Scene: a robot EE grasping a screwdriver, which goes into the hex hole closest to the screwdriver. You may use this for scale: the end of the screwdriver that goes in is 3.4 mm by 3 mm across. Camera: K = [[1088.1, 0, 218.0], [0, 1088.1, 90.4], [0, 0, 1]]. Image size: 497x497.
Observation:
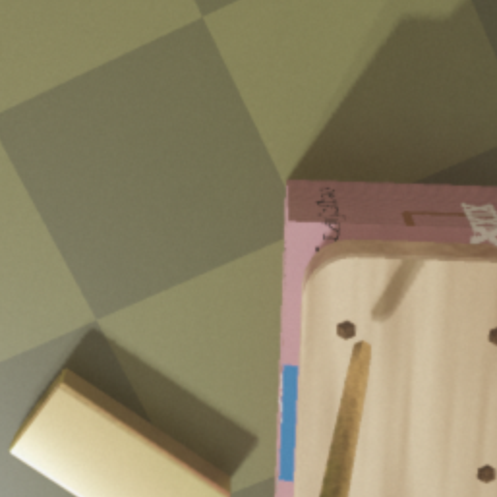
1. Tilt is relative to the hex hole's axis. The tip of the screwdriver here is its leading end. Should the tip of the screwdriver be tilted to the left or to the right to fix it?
The tip should be tilted to the left.
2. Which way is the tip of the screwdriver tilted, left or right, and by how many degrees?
Right, 7 degrees
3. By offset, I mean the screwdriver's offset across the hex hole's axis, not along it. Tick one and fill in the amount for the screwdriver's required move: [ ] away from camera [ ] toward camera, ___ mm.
Toward camera, 2 mm
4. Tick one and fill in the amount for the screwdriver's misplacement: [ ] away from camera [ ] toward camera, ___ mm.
Away from camera, 2 mm
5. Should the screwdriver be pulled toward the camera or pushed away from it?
pulled
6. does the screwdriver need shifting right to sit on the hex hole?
no
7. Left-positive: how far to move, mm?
2 mm
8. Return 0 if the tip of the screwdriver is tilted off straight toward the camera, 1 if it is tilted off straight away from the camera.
1
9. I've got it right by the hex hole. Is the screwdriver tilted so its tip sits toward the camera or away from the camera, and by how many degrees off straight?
Tip away from the camera, 8°
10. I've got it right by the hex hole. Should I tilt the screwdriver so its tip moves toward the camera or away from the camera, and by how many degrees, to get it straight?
Tip toward the camera, 8°
